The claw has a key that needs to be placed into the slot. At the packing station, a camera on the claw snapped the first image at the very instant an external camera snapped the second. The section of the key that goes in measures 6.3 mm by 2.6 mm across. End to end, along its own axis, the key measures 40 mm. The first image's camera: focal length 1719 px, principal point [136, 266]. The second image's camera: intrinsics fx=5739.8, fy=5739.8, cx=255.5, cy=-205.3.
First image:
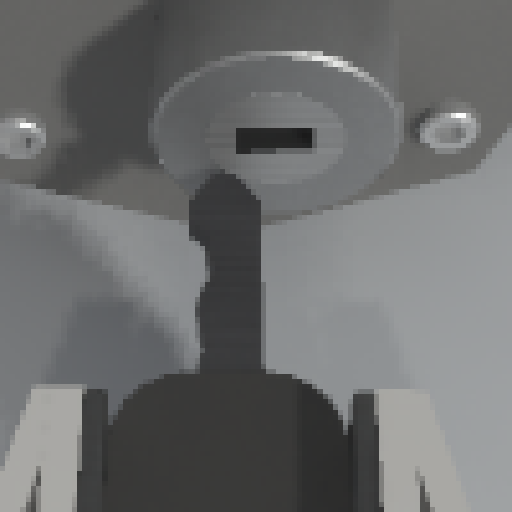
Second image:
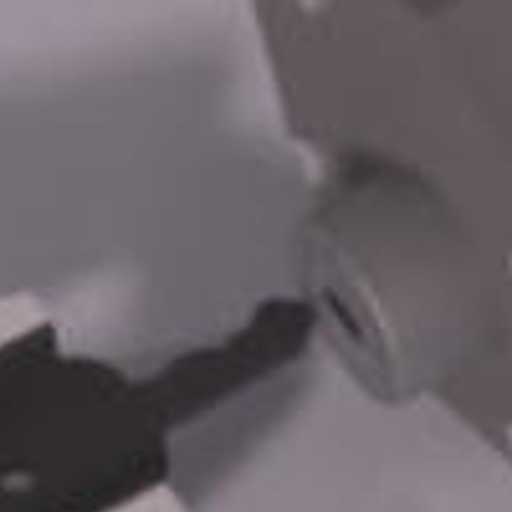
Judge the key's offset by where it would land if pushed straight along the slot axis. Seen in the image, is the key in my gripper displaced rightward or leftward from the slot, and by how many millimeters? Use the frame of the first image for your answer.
Leftward, 4.6 mm
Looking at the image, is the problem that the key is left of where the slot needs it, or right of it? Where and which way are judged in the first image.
It's left of it.
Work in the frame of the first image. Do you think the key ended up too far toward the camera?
No
